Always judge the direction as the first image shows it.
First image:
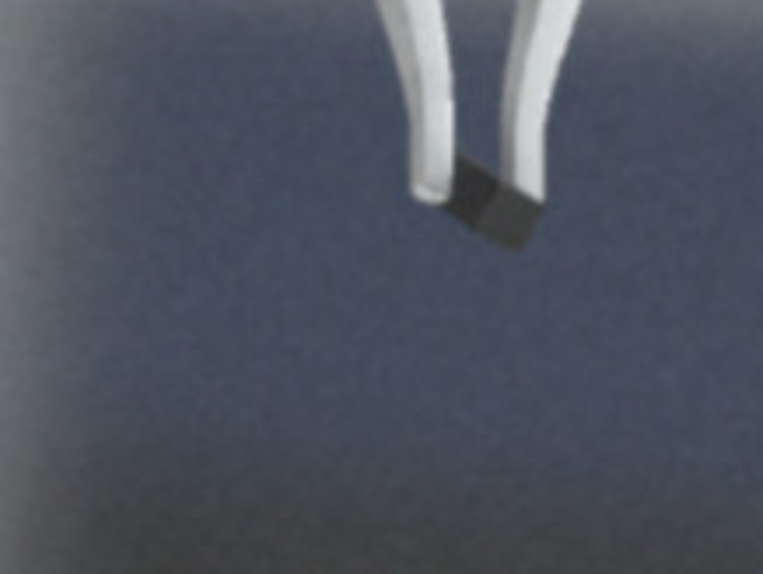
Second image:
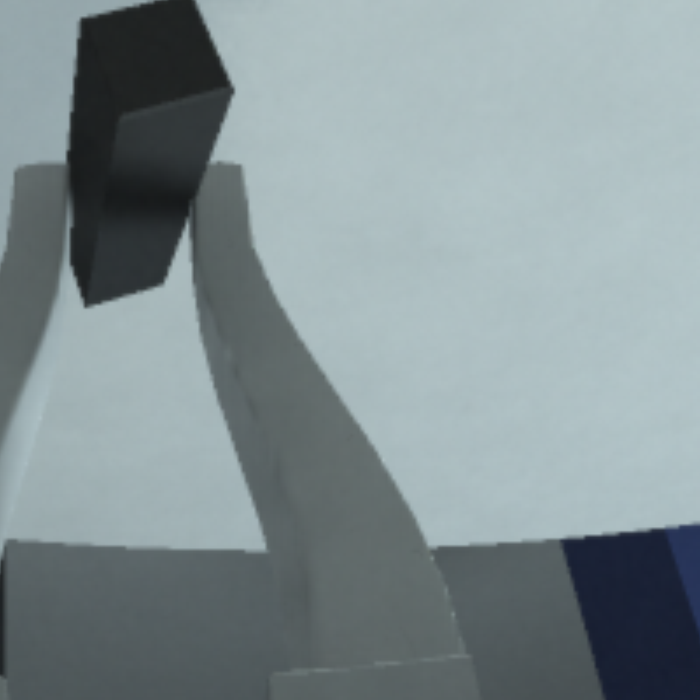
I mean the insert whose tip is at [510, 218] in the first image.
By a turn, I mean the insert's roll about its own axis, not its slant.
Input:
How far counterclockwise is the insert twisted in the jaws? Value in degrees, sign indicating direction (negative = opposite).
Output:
-18
